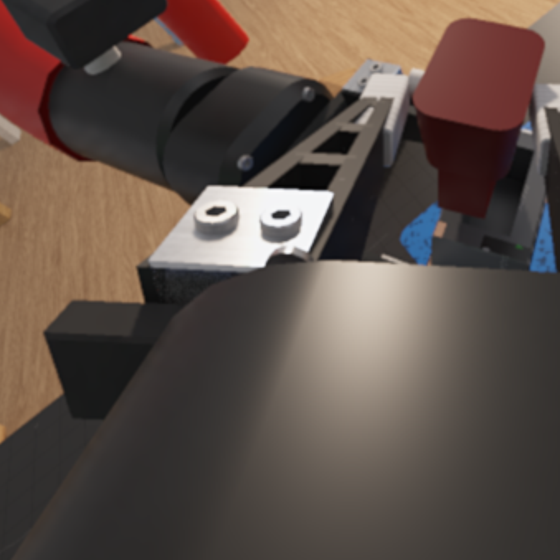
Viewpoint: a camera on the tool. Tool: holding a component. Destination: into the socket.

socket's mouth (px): x=500, y=184
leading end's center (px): x=475, y=173
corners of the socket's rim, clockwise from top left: x=491, y=138, x=535, y=150, x=510, y=236, x=461, y=222
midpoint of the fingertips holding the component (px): x=470, y=95
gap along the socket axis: 3.9 mm
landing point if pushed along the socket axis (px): x=474, y=181
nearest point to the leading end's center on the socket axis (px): x=501, y=176
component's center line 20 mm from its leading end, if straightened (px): x=481, y=129

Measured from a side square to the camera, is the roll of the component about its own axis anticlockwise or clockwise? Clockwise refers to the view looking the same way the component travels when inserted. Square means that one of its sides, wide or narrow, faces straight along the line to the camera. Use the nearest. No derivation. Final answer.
clockwise

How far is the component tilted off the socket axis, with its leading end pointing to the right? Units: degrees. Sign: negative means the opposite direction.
+2

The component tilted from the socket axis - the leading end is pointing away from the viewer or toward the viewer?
toward

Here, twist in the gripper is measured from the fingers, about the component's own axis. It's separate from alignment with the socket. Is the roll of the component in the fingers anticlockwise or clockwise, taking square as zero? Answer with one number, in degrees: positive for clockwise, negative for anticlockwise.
+13
